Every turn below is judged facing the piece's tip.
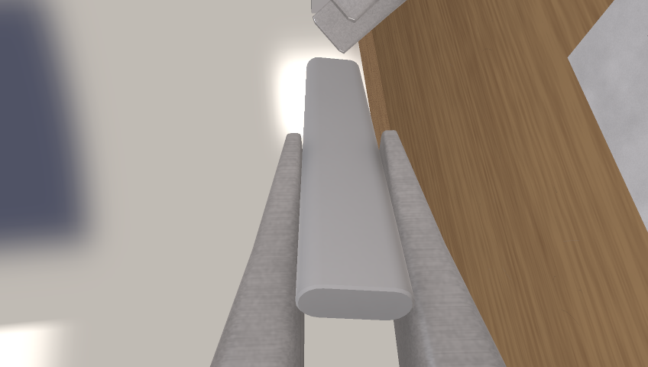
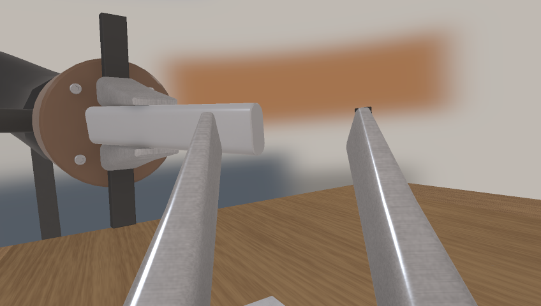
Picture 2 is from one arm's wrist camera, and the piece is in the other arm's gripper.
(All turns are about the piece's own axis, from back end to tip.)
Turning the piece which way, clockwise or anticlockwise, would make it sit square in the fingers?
clockwise
